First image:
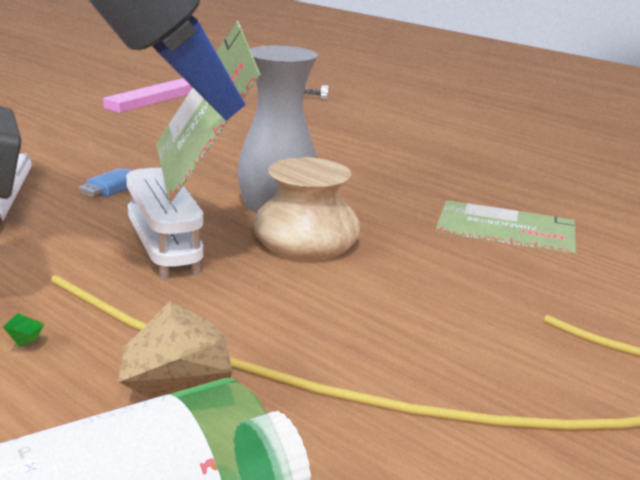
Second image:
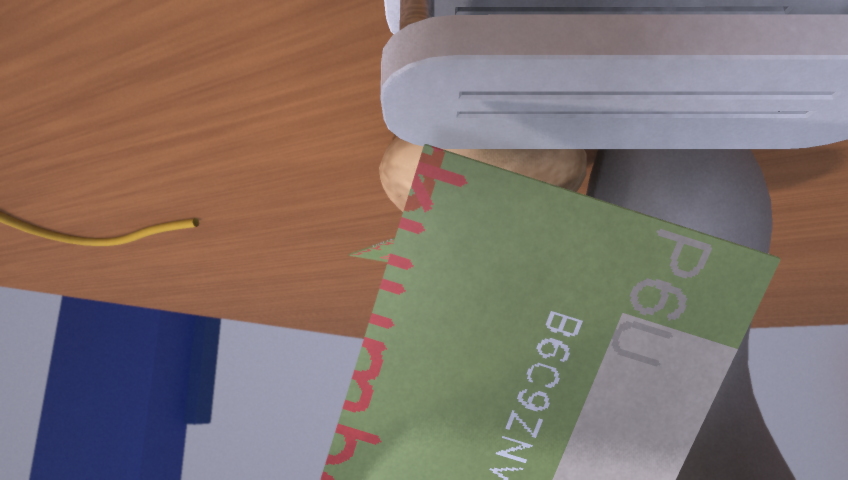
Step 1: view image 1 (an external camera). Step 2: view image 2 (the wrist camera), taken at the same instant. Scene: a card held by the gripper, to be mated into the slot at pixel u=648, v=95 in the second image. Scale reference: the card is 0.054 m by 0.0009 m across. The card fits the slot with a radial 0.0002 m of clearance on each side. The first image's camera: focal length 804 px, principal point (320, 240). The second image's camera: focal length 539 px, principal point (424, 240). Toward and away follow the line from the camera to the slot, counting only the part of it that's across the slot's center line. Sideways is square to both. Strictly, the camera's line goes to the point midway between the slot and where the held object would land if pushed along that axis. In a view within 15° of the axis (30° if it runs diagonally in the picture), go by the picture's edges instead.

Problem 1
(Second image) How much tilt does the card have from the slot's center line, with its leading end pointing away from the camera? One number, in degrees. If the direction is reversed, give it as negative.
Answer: -20

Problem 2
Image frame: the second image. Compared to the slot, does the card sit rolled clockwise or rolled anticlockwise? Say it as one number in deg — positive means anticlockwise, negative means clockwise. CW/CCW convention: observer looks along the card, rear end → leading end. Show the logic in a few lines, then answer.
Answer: Across its leading end, its midline runs from (433, 146) to (770, 254)
Matched to the slot, that would run from (434, 146) to (774, 255)
So it's rolled about 2° clockwise
Final answer: -2

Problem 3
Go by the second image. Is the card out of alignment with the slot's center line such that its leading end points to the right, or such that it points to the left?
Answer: Right

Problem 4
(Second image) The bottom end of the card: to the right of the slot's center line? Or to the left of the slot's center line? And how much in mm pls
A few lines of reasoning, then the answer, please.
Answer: Leading end at (603, 200), slot at (648, 95)
Gap along the axis ≈ 15.2 mm
Pushed straight in, it lands at (594, 105)
Its miss has a component of 54.7 px to the left
Scale that way ≈ 7.25 px/mm
Offset = 54.7 / 7.25 = 7.5 mm
Final answer: 7.5 mm left

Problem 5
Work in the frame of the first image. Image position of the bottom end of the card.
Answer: (162, 172)

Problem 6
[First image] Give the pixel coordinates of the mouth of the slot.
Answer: (155, 194)

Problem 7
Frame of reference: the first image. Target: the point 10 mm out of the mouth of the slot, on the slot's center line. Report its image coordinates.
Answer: (154, 177)

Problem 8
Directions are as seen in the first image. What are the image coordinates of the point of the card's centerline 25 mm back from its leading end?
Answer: (186, 138)

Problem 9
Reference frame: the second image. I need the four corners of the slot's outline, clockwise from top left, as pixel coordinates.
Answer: (469, 93), (831, 93), (825, 97), (469, 97)

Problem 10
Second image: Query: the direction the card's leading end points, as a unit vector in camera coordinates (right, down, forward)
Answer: [0.30, -0.93, -0.21]

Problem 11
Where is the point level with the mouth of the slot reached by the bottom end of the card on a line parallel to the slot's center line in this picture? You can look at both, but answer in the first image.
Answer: (163, 198)
